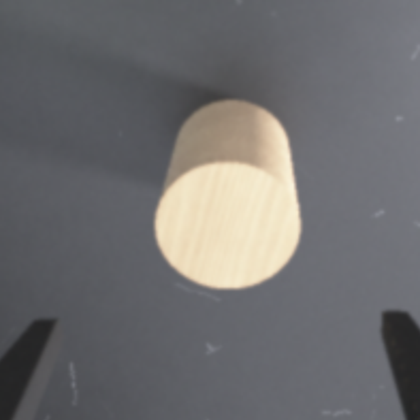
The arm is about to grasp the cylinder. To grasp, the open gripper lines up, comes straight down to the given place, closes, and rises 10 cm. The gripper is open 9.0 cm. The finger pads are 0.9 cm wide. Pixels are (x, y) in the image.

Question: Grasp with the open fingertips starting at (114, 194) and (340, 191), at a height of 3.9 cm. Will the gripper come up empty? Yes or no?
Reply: No
